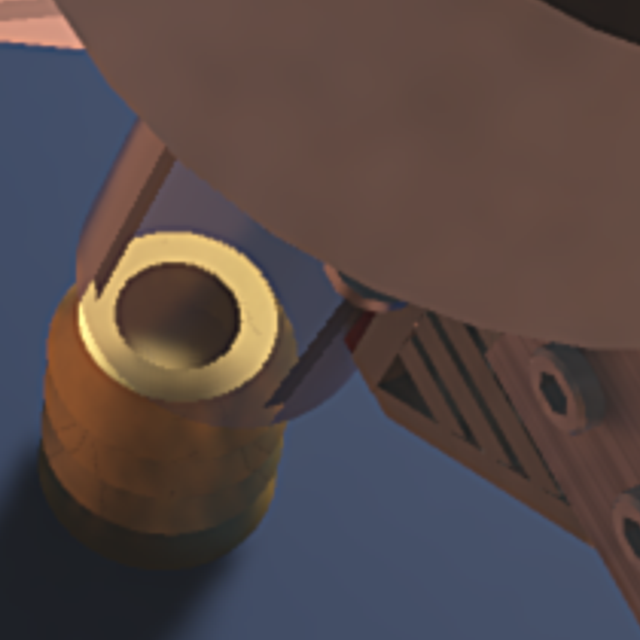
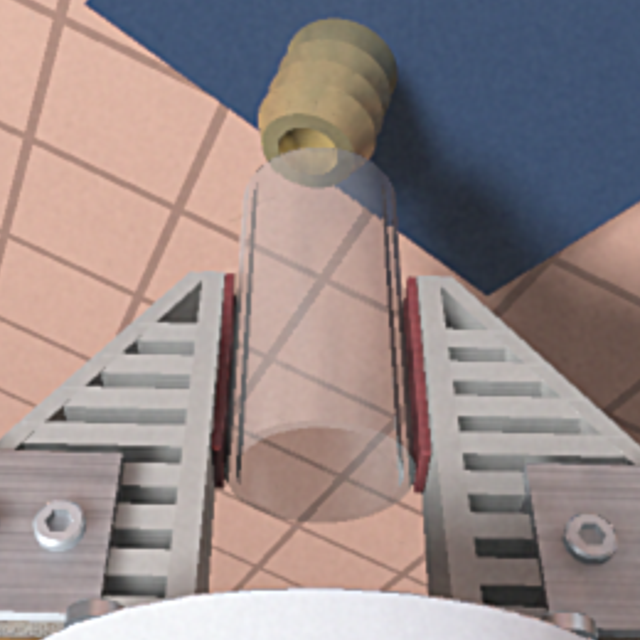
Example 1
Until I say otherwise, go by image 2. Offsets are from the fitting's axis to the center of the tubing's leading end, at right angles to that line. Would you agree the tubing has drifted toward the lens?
Yes
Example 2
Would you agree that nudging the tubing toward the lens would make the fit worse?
Yes
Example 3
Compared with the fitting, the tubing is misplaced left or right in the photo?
Right
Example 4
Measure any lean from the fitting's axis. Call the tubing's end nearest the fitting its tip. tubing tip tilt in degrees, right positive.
-14
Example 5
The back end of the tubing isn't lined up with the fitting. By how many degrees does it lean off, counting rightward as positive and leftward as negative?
+14°
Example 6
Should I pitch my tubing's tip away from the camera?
No.
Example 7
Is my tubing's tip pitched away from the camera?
Yes.
